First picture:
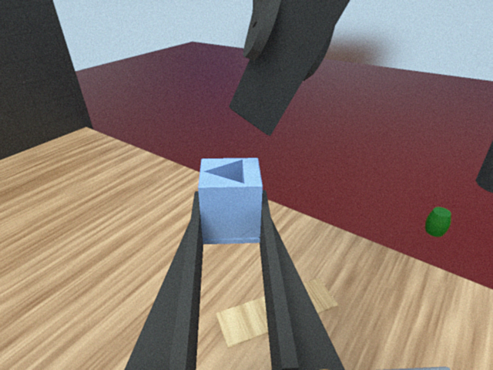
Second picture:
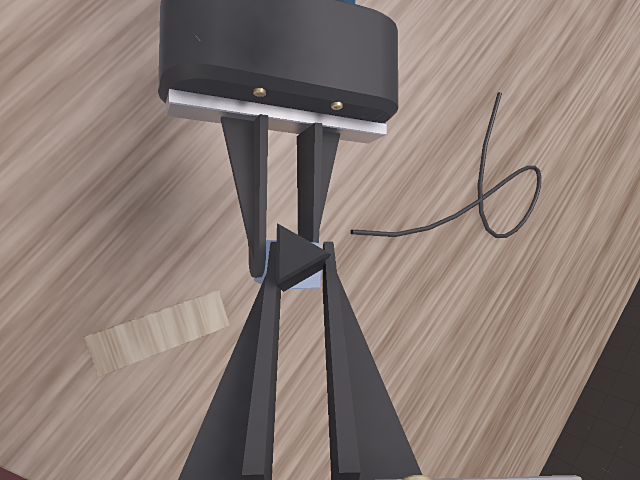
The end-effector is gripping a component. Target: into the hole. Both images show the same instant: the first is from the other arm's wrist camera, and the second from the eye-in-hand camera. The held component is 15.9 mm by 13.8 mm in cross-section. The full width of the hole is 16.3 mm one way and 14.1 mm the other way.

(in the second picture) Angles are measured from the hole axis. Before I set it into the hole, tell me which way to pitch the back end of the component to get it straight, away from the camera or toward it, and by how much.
Away from the camera by 24°
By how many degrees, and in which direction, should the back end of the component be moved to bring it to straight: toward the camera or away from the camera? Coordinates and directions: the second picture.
24°, away from the camera
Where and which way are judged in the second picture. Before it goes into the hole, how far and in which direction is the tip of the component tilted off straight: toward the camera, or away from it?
24° away from the camera
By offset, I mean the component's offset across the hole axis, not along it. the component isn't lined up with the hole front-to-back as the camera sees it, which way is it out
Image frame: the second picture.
forward, toward the camera
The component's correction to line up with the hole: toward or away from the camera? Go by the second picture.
Away
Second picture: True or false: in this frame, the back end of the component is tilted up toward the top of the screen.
True
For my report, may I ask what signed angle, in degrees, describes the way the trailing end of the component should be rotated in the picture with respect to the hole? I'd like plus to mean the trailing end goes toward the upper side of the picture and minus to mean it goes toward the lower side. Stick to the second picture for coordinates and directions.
-5°
